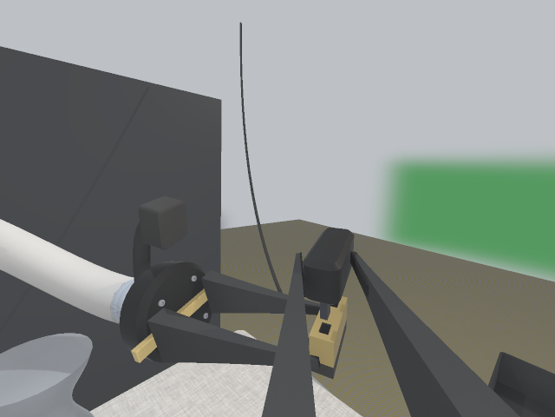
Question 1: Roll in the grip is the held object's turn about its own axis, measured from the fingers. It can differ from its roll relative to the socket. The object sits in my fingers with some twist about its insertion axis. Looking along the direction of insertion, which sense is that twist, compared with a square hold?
Clockwise

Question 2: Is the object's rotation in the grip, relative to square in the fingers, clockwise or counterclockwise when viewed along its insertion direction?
Clockwise

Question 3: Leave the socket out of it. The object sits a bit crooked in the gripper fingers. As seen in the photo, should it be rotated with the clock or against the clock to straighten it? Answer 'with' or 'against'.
against
